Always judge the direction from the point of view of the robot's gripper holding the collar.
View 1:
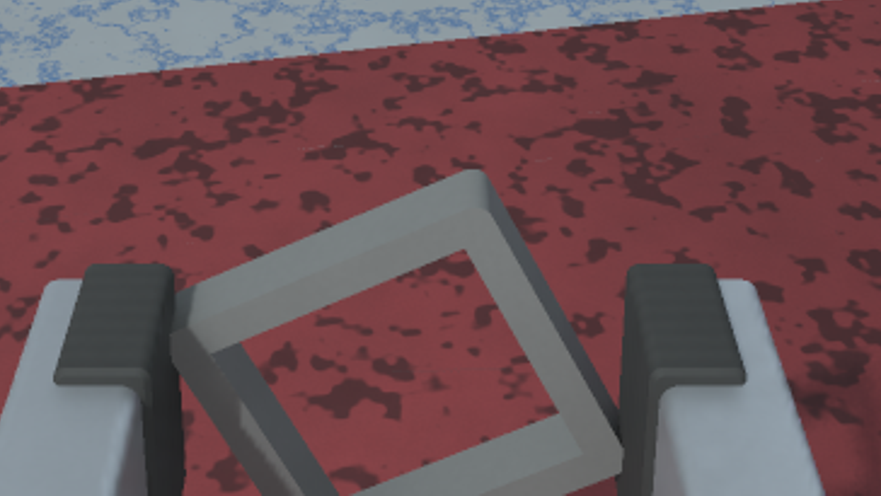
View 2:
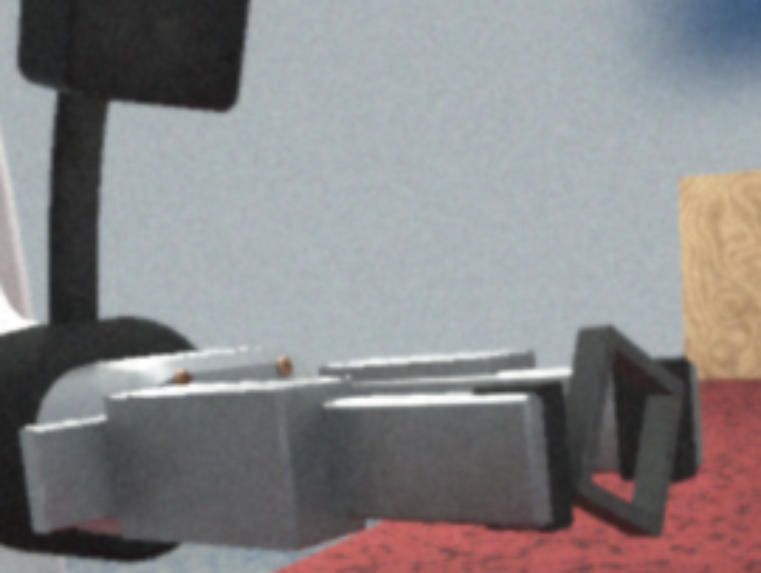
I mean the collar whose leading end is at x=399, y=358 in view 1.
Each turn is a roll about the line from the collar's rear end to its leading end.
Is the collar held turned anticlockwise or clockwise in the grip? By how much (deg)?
anticlockwise, 26°
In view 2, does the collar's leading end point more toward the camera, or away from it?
toward
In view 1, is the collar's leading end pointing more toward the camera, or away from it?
away
